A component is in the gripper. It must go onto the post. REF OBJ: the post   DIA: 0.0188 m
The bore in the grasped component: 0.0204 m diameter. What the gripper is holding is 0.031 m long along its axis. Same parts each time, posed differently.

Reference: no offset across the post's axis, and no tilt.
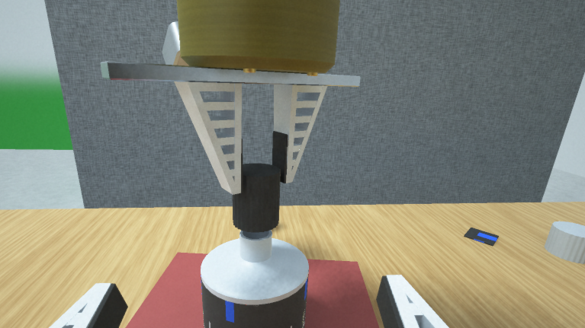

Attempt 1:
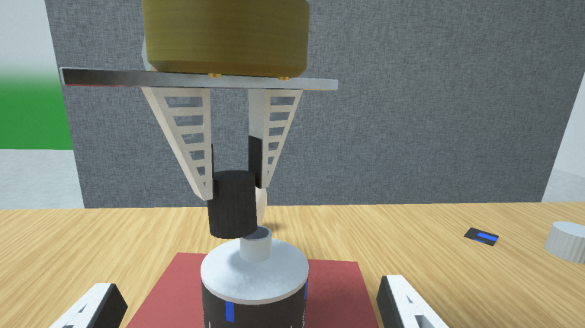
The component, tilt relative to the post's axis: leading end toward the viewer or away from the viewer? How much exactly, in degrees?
6° toward
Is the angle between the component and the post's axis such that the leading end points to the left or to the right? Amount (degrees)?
3° right
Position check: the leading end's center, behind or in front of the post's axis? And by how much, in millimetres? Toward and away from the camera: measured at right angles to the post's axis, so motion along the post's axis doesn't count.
3.8 mm in front
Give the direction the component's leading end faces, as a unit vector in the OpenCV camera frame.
[0.03, 0.97, 0.24]

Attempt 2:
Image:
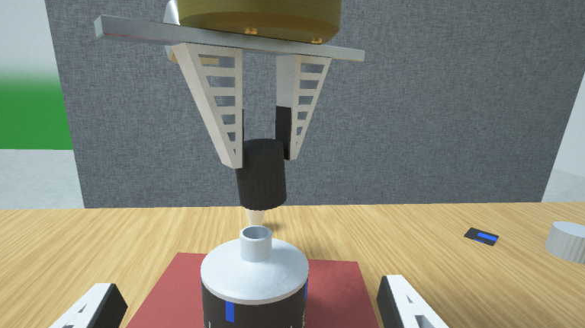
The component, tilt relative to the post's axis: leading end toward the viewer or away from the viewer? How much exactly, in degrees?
5° away
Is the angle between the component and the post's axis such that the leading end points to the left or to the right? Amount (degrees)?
6° right
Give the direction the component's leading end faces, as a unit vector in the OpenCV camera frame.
[0.06, 0.91, 0.41]

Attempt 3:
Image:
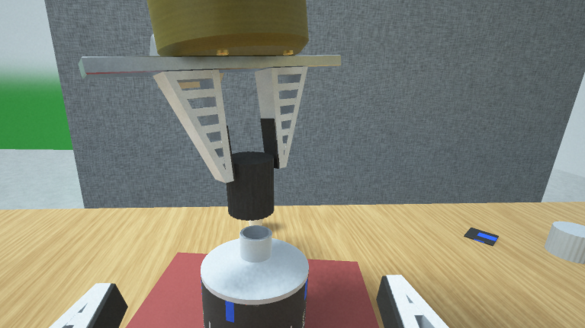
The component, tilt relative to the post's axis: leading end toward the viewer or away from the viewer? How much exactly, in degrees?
1° away
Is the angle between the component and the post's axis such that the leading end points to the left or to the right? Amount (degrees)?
2° right
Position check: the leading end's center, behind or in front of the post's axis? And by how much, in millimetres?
2.5 mm behind
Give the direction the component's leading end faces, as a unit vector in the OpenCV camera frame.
[0.00, 0.94, 0.35]

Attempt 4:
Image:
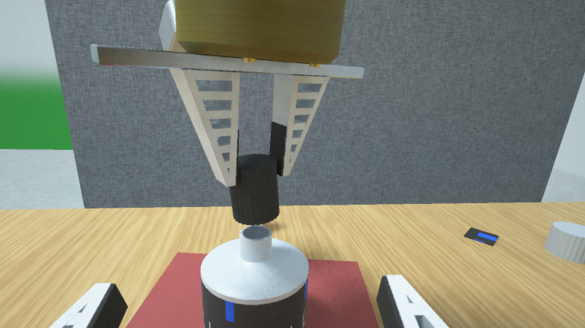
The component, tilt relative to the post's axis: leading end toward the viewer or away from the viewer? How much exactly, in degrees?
3° away
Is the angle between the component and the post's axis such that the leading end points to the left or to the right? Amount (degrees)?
6° right
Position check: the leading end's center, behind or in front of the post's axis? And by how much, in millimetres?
0.4 mm in front
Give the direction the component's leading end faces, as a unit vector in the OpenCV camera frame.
[0.05, 0.92, 0.39]
